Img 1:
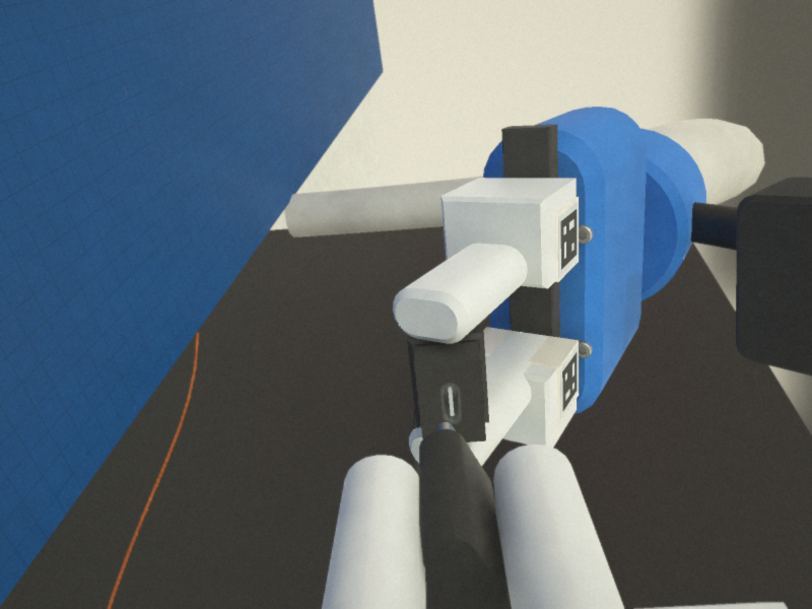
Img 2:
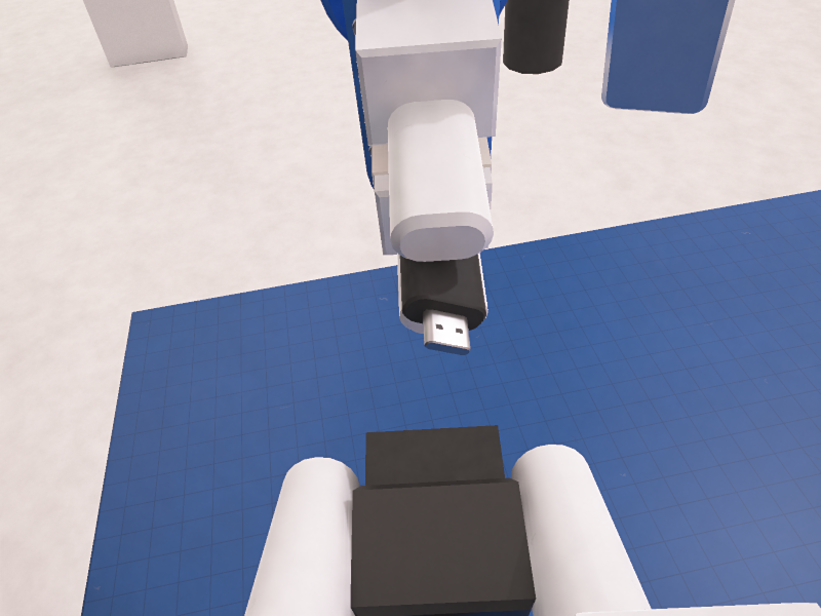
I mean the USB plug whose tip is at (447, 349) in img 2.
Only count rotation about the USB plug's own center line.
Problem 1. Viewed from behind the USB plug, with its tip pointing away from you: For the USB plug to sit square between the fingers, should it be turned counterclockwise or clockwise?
Clockwise
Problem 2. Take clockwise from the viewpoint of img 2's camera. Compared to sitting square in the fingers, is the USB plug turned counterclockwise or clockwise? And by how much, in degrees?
24.4 degrees clockwise
